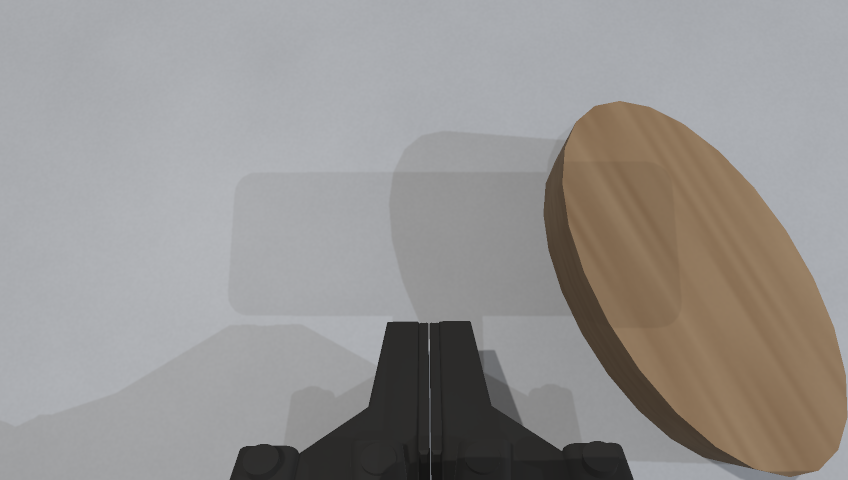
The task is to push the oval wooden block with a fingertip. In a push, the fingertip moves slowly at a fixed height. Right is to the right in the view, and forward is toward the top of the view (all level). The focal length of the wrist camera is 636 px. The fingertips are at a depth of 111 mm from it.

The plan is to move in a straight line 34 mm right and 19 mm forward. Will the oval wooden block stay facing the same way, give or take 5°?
No.

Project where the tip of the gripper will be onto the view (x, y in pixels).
(615, 251)

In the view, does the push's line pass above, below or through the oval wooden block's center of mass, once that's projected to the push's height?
Above it

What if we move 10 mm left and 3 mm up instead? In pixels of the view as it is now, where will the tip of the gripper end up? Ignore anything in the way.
(370, 359)

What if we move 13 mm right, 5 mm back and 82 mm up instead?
(692, 380)
